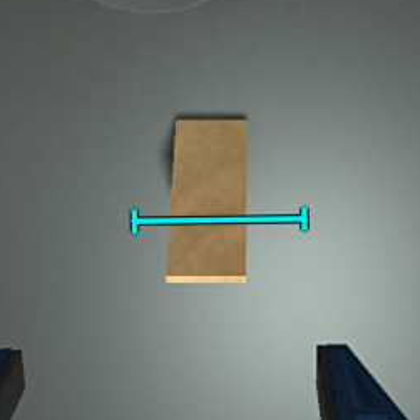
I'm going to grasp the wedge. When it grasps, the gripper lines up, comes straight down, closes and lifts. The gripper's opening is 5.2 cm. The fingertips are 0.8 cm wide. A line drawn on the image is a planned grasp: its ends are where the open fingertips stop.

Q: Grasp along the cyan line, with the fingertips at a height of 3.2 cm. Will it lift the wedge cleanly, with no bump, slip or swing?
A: Yes.
